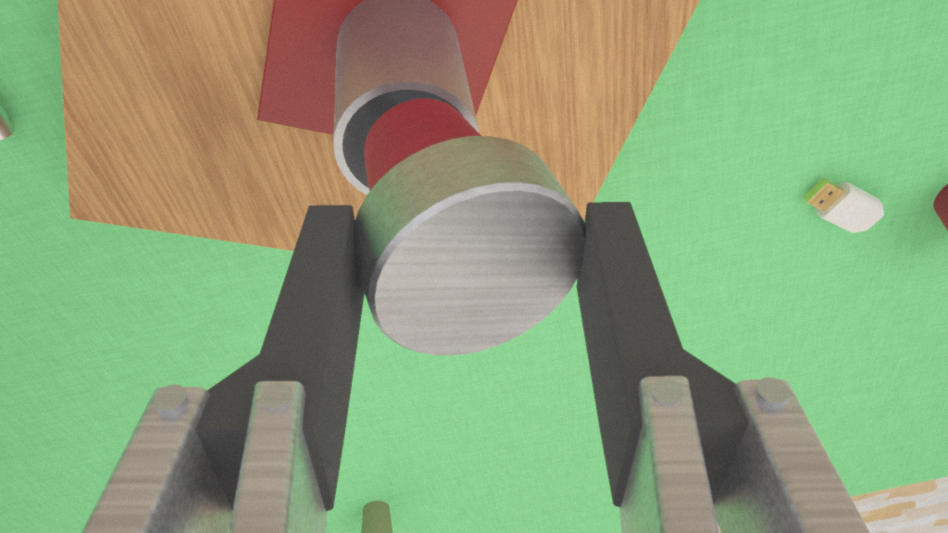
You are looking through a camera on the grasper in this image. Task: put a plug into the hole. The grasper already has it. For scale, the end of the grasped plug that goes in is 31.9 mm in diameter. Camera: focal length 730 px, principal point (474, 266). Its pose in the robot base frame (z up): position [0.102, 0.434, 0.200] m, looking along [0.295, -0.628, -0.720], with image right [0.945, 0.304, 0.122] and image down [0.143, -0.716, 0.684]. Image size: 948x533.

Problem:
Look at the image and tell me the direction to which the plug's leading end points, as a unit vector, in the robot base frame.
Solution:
[-0.20, -0.05, -0.98]
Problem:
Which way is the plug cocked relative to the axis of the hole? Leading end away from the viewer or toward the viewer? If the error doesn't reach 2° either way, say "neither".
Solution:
neither
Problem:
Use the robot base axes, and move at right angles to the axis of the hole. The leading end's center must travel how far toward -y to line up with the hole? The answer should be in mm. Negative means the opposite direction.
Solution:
6.4
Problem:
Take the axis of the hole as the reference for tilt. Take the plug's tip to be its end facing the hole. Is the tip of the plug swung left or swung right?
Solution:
It's swung left.
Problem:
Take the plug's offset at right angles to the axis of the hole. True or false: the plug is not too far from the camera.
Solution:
True
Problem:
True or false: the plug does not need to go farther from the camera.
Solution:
False
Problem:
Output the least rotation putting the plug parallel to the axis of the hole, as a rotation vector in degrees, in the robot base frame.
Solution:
[3, -12, 0]
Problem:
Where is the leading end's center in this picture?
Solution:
(417, 146)
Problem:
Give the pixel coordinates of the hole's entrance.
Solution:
(407, 147)
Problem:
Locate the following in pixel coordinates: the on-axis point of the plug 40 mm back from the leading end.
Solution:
(472, 257)
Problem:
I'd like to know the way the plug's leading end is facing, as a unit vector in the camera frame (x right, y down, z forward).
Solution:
[-0.33, -0.66, 0.67]
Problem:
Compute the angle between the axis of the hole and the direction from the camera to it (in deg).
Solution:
34°
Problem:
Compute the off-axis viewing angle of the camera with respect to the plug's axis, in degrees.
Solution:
37°
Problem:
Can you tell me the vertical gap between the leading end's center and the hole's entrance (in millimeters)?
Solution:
8.9 mm
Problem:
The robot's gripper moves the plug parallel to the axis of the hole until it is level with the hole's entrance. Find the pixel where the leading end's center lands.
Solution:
(414, 125)
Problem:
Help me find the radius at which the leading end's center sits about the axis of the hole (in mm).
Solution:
6.4 mm
